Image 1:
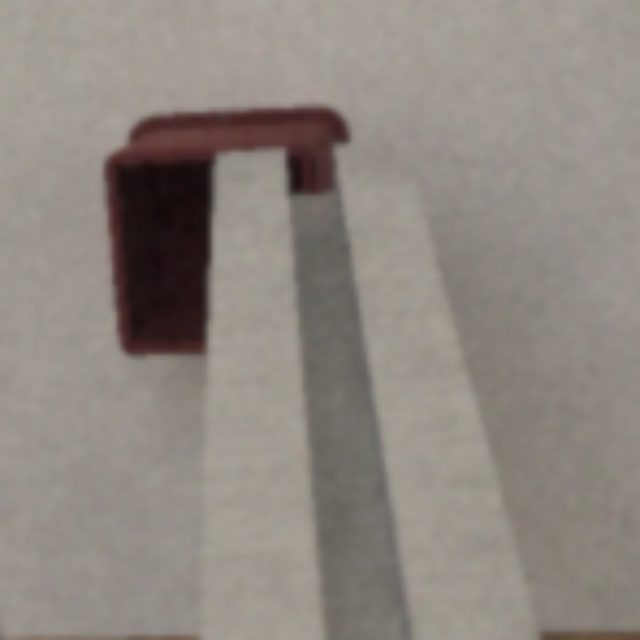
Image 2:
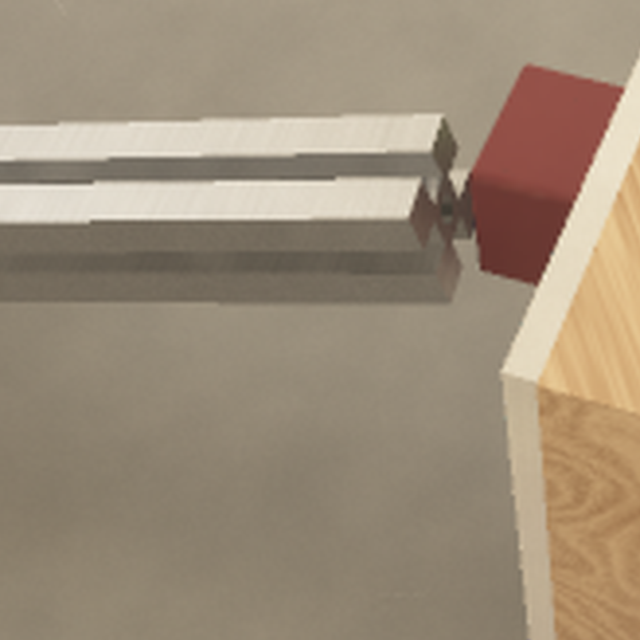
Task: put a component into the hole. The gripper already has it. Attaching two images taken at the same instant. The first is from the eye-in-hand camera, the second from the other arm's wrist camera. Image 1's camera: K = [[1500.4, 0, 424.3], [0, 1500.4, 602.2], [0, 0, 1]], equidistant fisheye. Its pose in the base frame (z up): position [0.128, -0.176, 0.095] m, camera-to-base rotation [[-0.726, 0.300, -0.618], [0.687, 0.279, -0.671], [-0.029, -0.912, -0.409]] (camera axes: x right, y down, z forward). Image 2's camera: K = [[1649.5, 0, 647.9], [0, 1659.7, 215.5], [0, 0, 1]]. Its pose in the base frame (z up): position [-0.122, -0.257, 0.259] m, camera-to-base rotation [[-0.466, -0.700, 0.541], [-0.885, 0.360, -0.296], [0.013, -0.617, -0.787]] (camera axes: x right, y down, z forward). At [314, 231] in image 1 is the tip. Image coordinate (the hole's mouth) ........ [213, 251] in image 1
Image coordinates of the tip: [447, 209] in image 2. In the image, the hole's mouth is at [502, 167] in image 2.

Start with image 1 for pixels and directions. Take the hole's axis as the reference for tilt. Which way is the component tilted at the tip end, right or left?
Left

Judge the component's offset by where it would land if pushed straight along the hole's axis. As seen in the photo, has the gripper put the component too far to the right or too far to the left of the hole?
It has put it too far to the right.

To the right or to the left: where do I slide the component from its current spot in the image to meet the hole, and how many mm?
To the left, 12.0 mm

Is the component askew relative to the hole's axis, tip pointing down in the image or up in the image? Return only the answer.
up

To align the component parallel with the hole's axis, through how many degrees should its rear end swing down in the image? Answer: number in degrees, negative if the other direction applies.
-13

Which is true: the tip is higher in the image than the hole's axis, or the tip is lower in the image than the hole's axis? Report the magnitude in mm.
2.9 mm higher

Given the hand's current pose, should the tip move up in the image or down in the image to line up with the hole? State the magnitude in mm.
2.9 mm down

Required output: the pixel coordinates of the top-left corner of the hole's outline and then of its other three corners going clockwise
[115, 164], [301, 154], [310, 338], [130, 344]

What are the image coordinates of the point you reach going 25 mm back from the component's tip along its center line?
[325, 333]

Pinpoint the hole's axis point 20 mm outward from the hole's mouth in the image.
[179, 288]

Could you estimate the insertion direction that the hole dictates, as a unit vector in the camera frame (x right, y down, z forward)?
[0.03, -0.41, 0.91]

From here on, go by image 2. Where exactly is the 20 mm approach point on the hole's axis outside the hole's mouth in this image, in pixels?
[382, 136]

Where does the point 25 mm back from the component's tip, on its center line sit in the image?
[295, 211]

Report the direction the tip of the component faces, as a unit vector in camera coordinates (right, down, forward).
[0.96, -0.01, -0.28]

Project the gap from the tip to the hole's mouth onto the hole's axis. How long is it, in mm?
4.0 mm

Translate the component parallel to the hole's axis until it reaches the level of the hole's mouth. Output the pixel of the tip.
[472, 216]

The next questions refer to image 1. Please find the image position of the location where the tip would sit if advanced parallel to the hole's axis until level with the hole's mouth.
[318, 224]

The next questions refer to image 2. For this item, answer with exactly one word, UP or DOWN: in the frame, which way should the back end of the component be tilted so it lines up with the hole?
UP

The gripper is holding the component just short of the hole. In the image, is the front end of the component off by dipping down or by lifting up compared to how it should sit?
up
